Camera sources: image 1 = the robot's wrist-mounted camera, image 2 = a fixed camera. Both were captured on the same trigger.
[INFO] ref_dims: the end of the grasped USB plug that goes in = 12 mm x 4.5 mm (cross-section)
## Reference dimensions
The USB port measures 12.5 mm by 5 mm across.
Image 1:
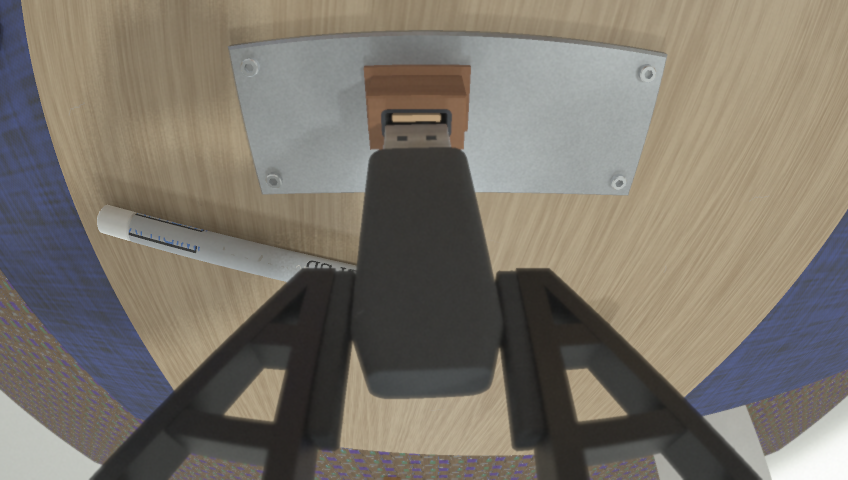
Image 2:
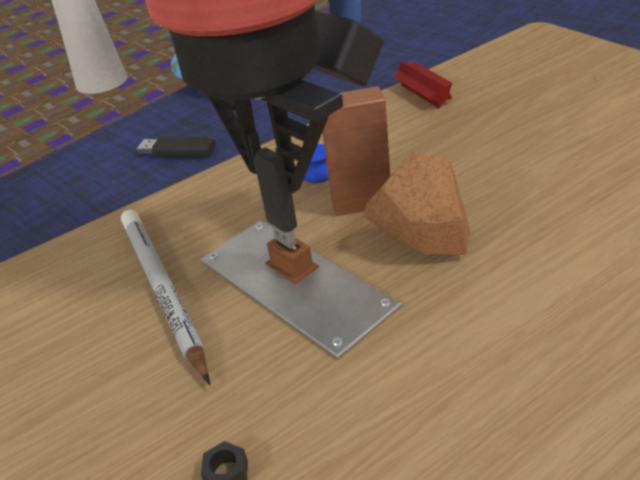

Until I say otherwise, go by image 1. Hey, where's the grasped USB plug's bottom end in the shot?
(416, 134)

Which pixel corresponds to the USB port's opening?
(416, 123)

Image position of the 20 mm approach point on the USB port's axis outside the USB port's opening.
(414, 177)

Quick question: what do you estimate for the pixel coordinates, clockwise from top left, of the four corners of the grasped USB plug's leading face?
(385, 124), (446, 123), (446, 143), (386, 144)

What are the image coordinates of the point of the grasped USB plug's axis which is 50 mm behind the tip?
(429, 364)

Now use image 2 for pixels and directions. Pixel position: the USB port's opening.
(287, 244)

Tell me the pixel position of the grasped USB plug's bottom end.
(285, 241)

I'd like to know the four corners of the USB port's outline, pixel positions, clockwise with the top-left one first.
(276, 241), (283, 237), (299, 246), (292, 251)

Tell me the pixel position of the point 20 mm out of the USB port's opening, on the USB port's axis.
(281, 212)

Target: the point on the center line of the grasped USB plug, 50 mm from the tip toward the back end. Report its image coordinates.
(269, 159)

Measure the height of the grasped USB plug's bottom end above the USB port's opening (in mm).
2.6 mm

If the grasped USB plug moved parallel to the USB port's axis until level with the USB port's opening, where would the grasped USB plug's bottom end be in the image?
(286, 245)

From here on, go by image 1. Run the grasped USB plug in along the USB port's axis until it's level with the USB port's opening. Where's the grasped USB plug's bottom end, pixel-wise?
(416, 128)

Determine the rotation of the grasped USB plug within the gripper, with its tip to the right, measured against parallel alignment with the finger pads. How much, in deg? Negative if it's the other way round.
-3

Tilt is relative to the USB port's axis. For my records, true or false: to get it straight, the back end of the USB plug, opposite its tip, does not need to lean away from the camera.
True

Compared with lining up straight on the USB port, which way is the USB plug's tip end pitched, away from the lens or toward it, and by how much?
Toward the lens, 2°

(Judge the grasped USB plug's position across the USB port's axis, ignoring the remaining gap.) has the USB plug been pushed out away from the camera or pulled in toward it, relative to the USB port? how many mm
pushed out away from the camera, 1.0 mm

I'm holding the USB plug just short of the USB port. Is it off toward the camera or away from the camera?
It's off away from the camera.

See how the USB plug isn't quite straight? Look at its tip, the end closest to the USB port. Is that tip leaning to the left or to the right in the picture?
Left

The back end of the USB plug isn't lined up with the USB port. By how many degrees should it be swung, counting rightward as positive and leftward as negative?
-3°
